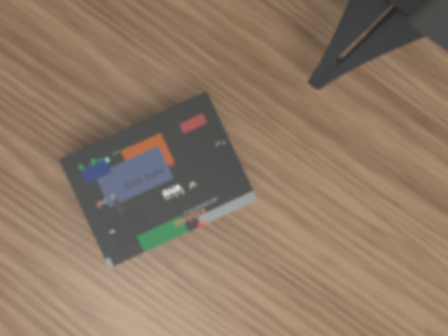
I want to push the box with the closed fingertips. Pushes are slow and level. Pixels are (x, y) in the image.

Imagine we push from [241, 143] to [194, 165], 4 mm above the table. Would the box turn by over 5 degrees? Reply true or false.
false
